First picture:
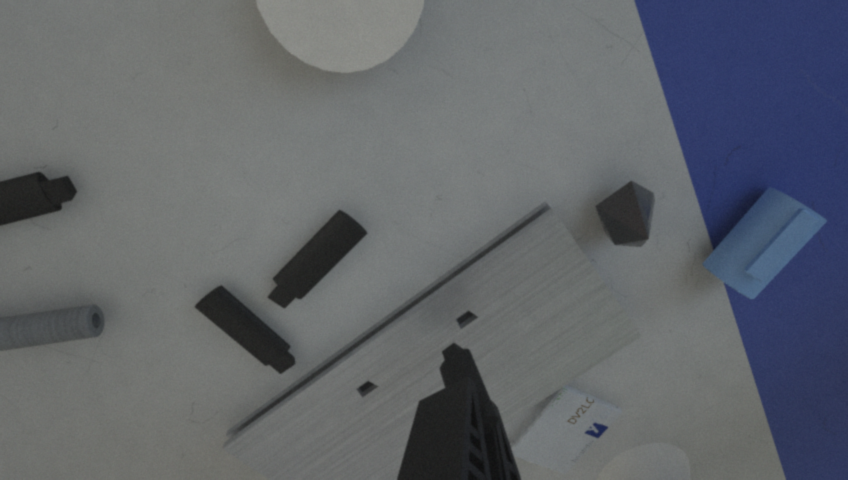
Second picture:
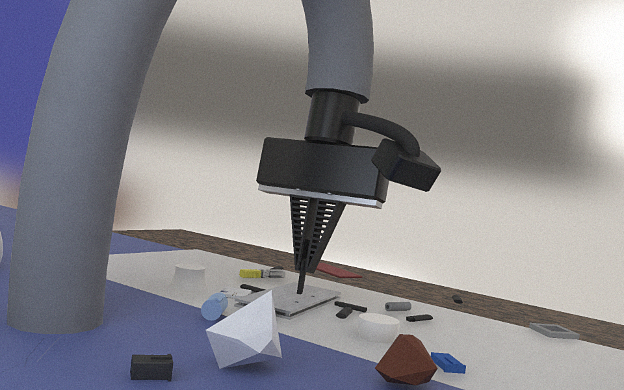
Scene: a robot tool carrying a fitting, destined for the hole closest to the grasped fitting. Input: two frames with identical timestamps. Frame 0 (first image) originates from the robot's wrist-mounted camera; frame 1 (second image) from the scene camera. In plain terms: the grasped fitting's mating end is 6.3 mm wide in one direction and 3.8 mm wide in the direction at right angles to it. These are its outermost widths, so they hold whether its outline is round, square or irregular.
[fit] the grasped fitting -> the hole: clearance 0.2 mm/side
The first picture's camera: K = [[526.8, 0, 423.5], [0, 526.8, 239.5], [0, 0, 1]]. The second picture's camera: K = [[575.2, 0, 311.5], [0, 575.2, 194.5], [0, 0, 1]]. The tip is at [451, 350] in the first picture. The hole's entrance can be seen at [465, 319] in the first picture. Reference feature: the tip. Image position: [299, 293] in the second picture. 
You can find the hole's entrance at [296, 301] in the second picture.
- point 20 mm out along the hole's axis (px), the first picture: [480, 361]
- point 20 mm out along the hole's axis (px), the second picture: [299, 281]
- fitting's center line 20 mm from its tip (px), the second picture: [302, 273]
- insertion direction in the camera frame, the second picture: [-0.13, 0.99, 0.03]
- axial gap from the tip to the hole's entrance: 7 mm
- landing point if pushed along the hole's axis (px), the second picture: [298, 300]
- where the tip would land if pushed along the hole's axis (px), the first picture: [447, 336]
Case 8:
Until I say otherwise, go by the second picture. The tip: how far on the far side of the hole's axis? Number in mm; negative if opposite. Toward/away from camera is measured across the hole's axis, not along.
+8
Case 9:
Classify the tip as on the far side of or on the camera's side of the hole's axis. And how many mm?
8 mm to the far side
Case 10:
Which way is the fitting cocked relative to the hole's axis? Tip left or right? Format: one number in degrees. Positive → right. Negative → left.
-1
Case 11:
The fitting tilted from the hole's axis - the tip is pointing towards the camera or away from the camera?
away
